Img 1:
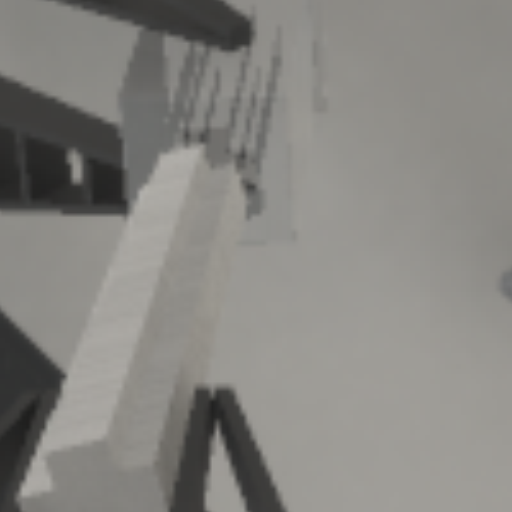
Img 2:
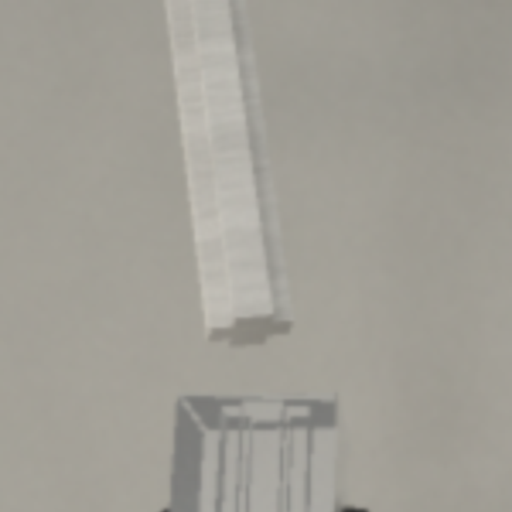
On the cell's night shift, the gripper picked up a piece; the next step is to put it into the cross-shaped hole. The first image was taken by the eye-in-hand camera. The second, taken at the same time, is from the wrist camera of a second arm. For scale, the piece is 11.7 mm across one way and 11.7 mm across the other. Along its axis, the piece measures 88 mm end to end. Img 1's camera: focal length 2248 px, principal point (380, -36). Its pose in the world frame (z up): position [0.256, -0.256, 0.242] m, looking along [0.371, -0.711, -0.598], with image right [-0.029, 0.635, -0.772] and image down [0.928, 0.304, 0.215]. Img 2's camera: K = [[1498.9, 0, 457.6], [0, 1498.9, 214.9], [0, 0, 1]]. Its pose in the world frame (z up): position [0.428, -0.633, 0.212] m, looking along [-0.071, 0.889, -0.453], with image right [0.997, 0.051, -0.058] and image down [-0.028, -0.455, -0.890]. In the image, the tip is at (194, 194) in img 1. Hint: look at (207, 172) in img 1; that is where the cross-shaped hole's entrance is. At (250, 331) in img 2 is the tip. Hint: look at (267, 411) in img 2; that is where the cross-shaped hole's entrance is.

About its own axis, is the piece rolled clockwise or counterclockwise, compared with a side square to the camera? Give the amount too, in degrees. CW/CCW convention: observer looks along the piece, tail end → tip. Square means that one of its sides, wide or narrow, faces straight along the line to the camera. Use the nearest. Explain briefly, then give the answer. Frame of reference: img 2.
Across its tip, its midline runs from (209, 335) to (291, 327)
Square to the camera, that would run from (209, 337) to (291, 325)
So it's rolled about 8° counterclockwise
Answer: counterclockwise, 8°

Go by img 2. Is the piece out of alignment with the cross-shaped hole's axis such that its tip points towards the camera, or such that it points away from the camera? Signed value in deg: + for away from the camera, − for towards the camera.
-3

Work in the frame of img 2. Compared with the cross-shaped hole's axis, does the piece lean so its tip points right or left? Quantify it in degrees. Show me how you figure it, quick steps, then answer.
Tip at (250, 331)
50 mm back along its center line: (209, 29)
If it were straight, that would be at (266, 19)
The difference has a component of 57.4 px left
At about 6.56 px/mm, that's 57.4 / 6.56 = 8.8 mm
Its tail end leans asin(8.8 / 50) = 10° that way, so its tip points right
Answer: right, 10°

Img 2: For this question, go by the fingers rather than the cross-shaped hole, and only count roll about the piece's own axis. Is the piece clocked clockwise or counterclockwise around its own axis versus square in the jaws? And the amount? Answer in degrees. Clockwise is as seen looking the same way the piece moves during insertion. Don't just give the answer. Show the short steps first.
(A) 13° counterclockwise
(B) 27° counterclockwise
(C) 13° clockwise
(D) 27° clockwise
Across its tip, its midline runs from (209, 335) to (291, 327)
Square in the fingers, that would run from (209, 338) to (291, 323)
So it's rolled about 13° counterclockwise
Answer: A

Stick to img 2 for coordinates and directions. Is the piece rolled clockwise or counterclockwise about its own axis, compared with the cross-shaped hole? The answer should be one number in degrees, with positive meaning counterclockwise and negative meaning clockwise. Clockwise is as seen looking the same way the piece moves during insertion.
13
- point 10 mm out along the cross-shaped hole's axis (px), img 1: (199, 210)
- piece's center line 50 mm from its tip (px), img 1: (147, 344)
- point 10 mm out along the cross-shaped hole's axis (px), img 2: (270, 342)
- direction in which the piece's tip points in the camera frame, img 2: [0.18, 0.90, -0.39]
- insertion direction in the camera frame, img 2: [0.00, 0.93, -0.37]
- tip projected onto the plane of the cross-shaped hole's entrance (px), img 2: (246, 411)
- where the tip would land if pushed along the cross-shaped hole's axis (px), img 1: (205, 151)
